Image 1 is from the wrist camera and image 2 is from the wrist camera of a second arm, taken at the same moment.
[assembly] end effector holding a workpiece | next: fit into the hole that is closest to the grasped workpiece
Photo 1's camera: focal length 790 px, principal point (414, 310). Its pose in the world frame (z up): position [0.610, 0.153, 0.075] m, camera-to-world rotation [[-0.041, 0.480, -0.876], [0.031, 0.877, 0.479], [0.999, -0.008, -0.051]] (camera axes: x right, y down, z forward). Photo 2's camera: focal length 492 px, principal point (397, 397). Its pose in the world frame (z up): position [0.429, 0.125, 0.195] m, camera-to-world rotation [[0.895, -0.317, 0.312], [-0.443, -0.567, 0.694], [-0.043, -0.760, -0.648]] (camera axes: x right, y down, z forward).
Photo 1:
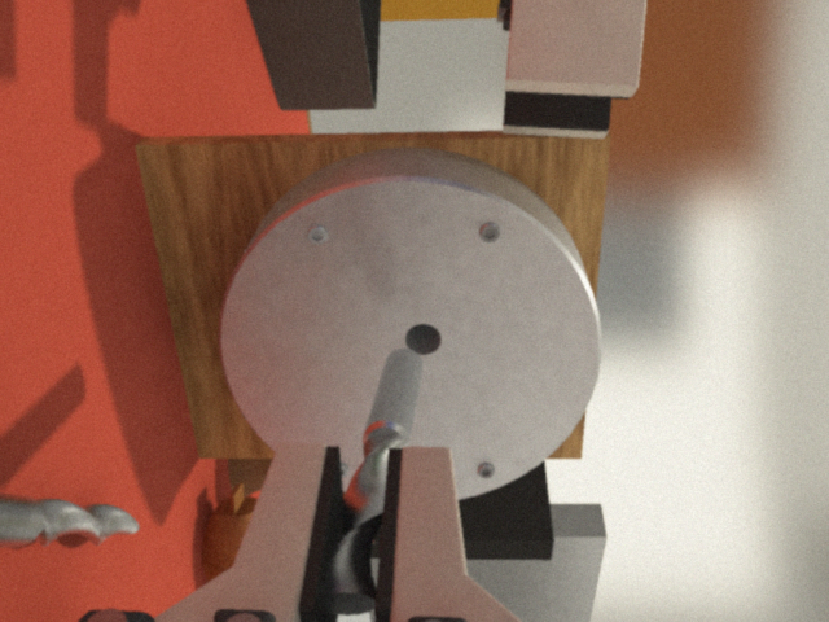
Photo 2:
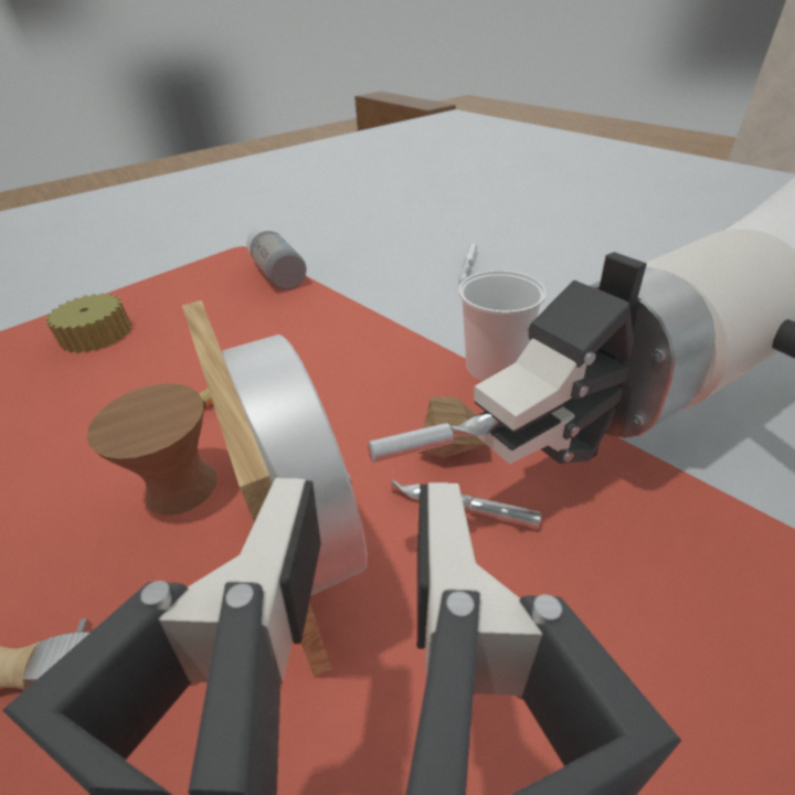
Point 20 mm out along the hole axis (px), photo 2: (373, 436)
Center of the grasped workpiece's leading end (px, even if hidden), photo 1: (404, 364)
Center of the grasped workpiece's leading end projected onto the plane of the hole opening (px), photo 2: (327, 468)
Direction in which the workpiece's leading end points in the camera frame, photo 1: [0.09, -0.36, 0.93]
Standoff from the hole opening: 16.5 mm
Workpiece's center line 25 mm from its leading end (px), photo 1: (390, 422)
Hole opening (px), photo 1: (423, 339)
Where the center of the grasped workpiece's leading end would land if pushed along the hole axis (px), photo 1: (408, 325)
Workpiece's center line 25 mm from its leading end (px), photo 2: (433, 437)
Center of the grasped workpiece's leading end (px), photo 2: (369, 452)
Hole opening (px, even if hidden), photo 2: (322, 455)

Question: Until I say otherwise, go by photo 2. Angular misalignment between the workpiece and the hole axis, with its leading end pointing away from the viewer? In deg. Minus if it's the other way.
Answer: 3

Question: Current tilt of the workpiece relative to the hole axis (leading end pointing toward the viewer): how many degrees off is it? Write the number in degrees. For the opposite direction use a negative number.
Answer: -3
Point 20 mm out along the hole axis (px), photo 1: (420, 388)

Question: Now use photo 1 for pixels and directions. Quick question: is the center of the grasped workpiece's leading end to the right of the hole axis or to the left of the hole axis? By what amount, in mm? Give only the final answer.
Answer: 3.7 mm left

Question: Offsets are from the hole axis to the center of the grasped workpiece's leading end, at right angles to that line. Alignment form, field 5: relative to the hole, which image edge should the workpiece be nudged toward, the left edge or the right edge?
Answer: Right edge
